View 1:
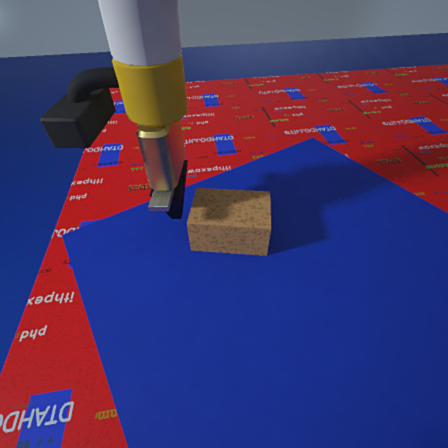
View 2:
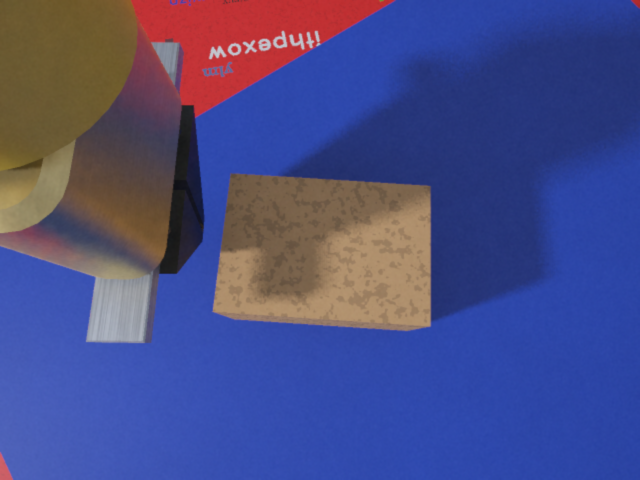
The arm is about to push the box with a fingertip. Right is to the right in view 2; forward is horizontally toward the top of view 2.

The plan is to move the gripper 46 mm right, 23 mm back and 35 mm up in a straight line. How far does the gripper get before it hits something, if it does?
About 18 mm
